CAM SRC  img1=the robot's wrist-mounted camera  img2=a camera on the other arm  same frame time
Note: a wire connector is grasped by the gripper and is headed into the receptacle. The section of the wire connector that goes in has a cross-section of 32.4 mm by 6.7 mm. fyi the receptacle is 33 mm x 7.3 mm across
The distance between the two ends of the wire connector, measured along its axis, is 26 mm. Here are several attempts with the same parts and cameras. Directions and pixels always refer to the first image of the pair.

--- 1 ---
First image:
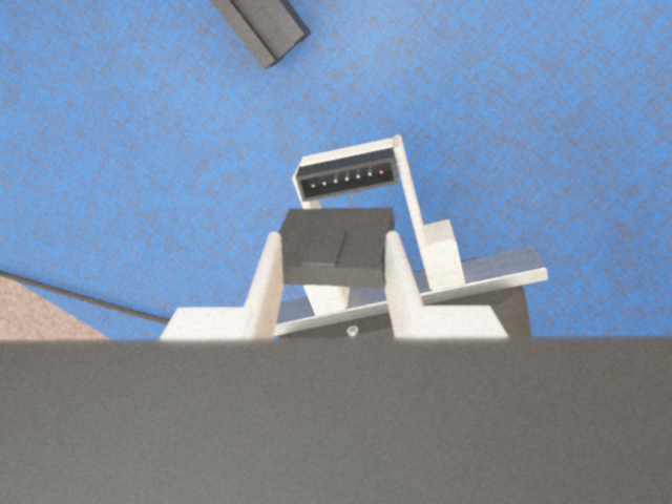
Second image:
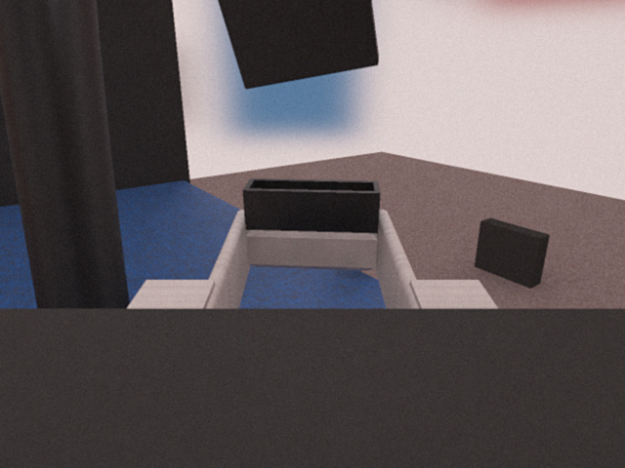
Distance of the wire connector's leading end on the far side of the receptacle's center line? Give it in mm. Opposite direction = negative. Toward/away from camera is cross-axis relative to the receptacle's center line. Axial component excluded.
0.2
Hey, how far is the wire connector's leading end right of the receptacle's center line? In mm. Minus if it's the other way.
0.0
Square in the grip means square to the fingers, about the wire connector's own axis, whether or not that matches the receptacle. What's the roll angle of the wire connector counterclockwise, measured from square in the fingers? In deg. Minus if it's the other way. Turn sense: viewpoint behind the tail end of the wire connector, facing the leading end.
11
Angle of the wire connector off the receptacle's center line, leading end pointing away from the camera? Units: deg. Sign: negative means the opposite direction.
-15
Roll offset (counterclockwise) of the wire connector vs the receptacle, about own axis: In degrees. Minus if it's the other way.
-5

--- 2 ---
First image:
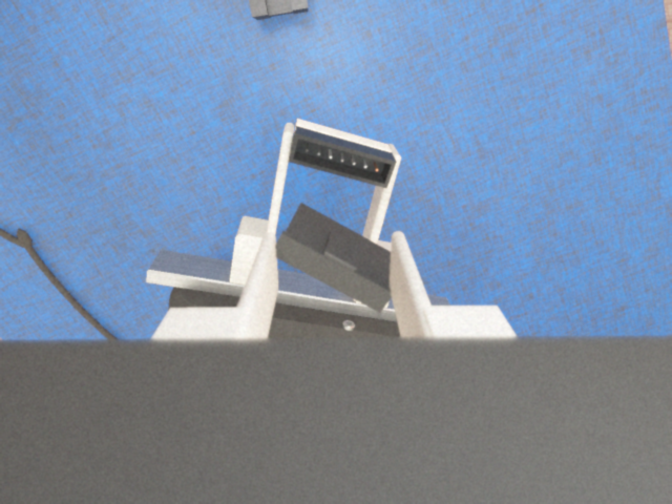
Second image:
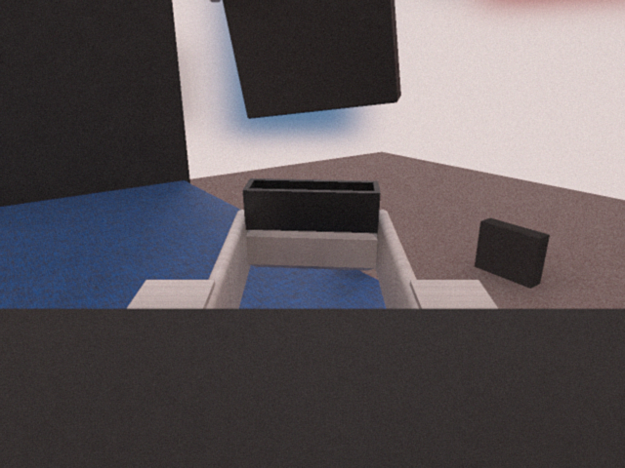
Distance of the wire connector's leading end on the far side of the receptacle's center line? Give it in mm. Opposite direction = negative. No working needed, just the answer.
16.4
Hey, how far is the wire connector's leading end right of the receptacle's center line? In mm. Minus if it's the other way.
-3.6
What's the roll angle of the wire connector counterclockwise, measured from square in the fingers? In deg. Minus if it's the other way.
-29
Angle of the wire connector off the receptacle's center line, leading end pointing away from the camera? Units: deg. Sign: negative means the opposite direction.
3
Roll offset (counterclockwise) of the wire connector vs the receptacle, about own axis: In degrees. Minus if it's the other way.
-12

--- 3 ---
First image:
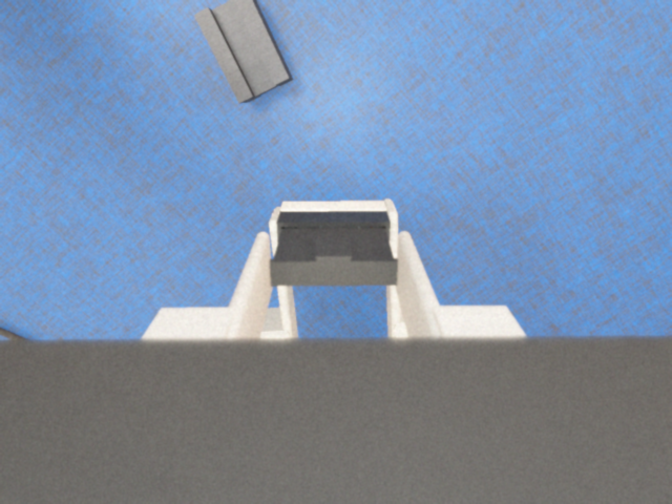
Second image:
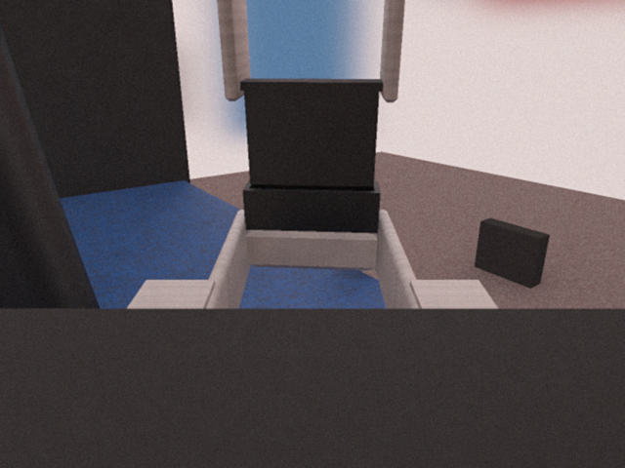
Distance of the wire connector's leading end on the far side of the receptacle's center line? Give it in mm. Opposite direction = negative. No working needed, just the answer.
0.0
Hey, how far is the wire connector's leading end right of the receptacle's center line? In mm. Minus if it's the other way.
0.0
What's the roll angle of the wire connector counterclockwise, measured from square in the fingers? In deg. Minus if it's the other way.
0
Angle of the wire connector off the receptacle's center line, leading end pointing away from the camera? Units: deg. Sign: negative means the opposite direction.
0
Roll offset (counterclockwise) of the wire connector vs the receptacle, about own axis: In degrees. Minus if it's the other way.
0

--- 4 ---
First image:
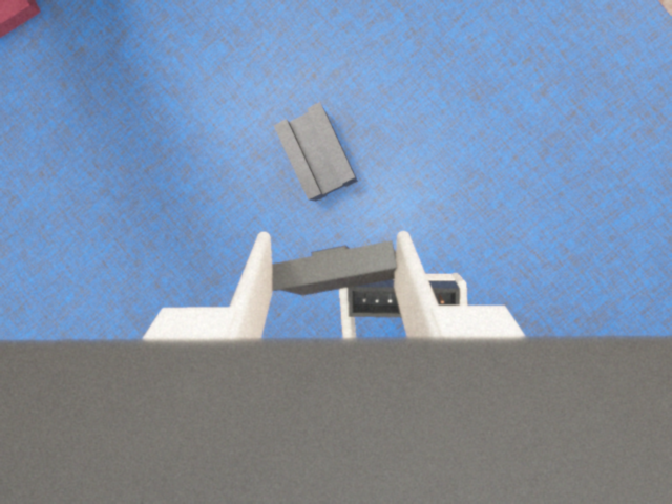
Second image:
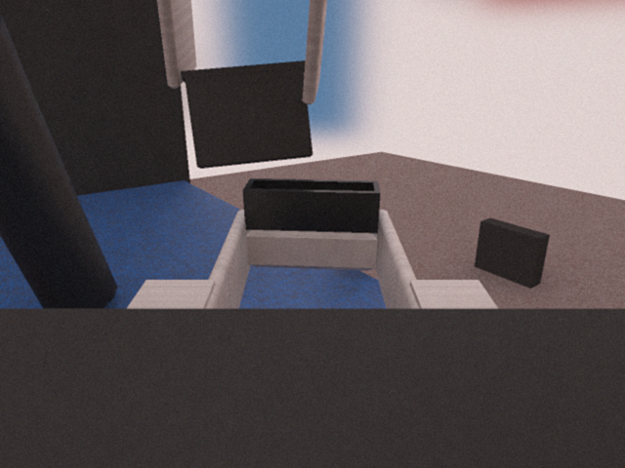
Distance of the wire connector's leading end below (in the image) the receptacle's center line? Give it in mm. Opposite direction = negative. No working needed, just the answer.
-9.0
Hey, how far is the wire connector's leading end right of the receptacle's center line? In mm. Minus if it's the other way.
-16.9
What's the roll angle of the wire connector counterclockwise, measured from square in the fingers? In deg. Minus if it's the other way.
8
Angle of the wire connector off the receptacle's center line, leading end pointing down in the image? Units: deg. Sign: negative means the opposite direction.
18
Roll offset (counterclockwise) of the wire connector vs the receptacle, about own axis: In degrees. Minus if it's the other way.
11

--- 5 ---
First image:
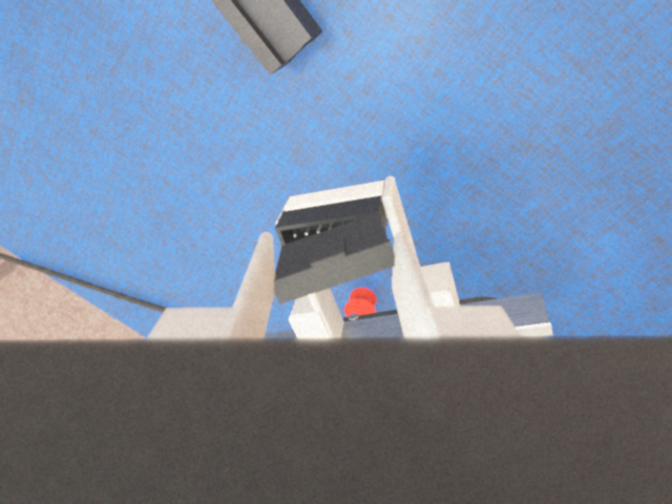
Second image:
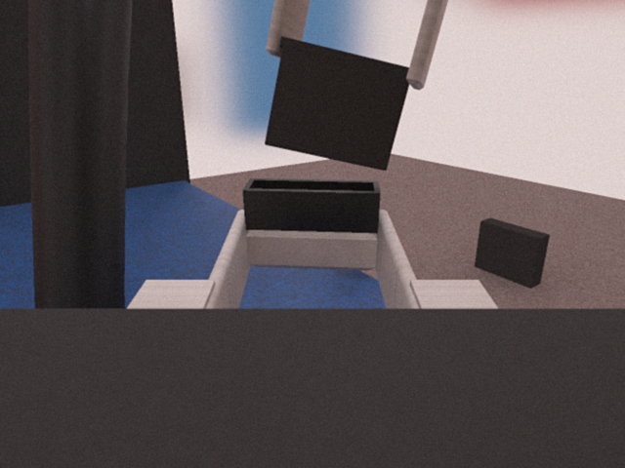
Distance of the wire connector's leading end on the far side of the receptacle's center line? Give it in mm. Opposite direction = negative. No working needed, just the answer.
-3.5
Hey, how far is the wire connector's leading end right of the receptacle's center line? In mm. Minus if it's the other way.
1.8
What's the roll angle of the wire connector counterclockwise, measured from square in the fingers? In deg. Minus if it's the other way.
20
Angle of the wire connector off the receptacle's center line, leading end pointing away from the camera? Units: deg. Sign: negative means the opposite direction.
14
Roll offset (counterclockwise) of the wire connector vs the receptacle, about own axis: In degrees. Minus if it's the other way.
6

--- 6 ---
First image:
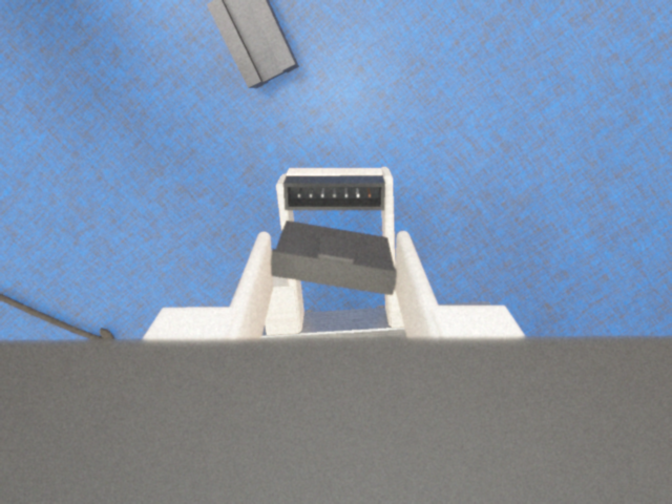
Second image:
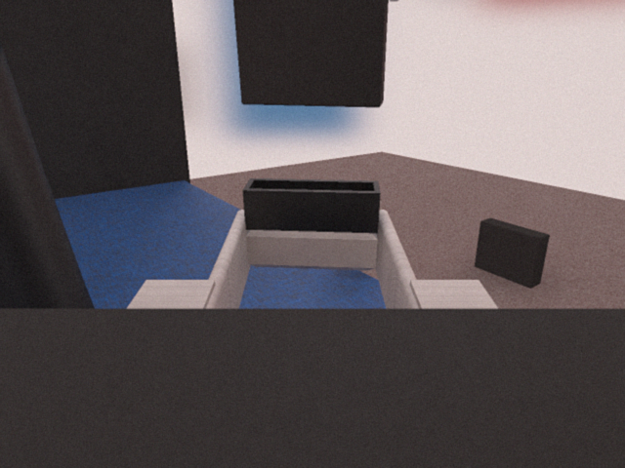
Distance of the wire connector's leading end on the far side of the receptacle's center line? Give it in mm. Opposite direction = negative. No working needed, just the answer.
6.8
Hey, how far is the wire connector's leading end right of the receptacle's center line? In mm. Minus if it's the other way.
0.7
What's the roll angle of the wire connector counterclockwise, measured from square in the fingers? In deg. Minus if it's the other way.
-10
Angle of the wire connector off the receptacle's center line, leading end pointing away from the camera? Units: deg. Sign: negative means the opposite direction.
0
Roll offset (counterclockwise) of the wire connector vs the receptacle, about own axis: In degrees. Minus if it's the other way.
-10
